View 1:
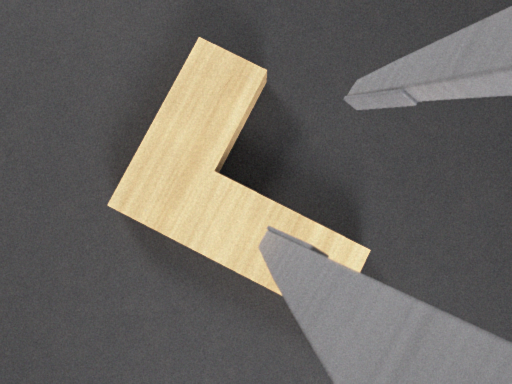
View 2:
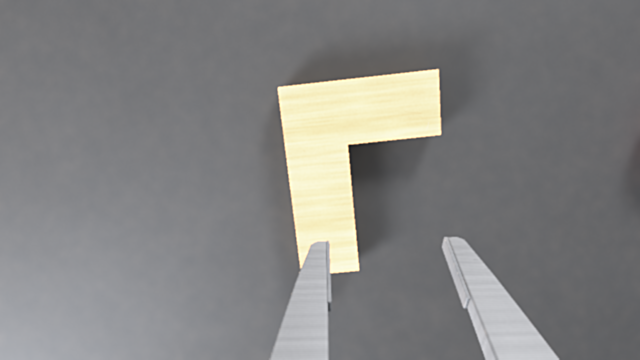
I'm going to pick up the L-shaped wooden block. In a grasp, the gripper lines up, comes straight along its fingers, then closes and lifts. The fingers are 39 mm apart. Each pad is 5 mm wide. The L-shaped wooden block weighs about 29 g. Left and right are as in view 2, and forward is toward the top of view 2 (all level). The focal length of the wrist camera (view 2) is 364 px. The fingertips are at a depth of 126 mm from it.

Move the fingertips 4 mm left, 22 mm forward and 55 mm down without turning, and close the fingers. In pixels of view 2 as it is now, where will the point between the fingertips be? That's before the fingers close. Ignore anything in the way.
(361, 157)

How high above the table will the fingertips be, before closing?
6 mm

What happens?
A finger hits the L-shaped wooden block on the way in.
